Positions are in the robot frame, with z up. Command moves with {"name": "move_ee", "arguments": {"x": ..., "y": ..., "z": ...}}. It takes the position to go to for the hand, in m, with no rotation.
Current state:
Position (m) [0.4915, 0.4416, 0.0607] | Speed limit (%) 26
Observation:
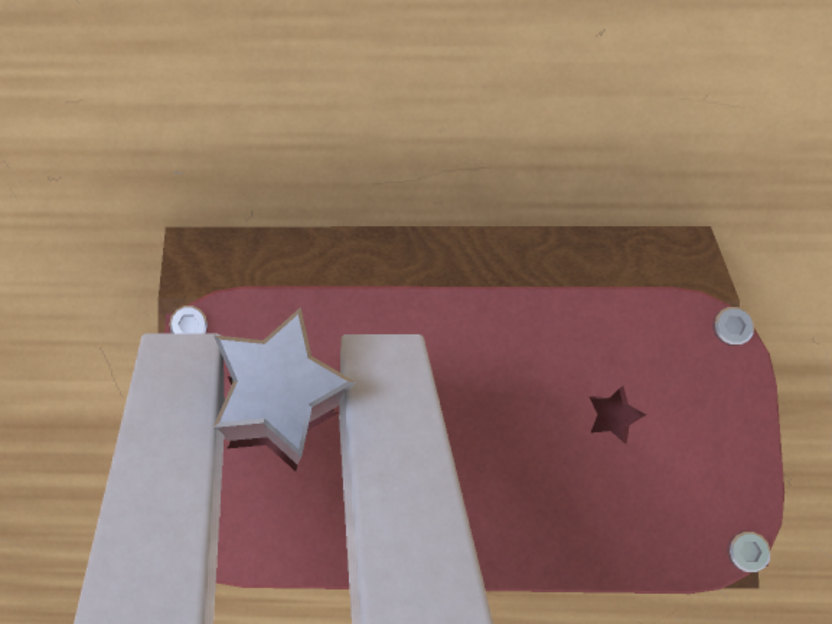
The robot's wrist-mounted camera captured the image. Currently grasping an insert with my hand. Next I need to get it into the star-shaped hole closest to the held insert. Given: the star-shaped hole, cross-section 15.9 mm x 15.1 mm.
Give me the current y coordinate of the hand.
0.4416 m
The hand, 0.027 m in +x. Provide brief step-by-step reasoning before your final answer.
Now at [0.4915, 0.4416, 0.0607]
Move by [0.0270, 0.0000, 0.0000]
x: 0.4915 + 0.0270 = 0.5185
y: 0.4416 + 0.0000 = 0.4416
z: 0.0607 + 0.0000 = 0.0607
So: {"name": "move_ee", "arguments": {"x": 0.5185, "y": 0.4416, "z": 0.0607}}
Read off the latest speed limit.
26%
